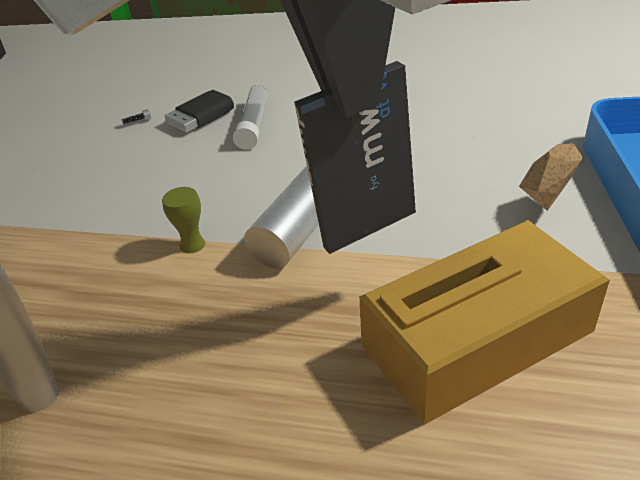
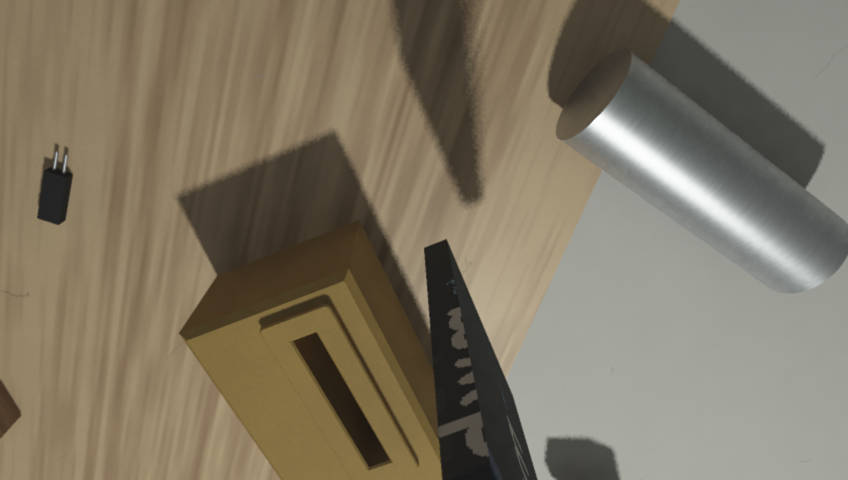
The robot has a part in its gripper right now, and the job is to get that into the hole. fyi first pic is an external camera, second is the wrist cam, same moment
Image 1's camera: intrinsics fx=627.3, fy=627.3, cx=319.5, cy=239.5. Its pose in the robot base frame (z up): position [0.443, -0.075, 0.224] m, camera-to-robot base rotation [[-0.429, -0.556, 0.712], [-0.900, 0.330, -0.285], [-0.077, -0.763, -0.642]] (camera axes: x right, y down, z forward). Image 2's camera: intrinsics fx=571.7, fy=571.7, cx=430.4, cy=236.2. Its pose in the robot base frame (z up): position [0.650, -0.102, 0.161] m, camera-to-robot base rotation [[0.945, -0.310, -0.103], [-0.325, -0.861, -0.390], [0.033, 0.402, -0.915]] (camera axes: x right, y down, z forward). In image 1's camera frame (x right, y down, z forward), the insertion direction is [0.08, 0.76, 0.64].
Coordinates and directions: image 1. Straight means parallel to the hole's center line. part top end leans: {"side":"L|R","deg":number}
{"side":"L","deg":4}

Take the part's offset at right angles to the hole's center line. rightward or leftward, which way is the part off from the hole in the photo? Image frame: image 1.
leftward

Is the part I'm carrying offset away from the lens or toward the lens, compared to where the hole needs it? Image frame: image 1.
It's offset away from the lens.

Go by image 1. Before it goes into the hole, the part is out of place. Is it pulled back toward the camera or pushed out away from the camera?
Pushed out
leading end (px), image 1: [370, 230]
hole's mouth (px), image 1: [451, 281]
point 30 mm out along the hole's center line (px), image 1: [456, 226]
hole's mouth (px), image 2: [344, 405]
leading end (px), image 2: [470, 325]
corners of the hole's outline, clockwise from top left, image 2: [292, 341], [316, 333], [390, 461], [368, 468]
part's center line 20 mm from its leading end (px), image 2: [480, 370]
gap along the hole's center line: 6 mm
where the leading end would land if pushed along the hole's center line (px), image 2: [468, 311]
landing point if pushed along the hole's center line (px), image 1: [370, 240]

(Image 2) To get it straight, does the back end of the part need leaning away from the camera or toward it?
Away from the camera
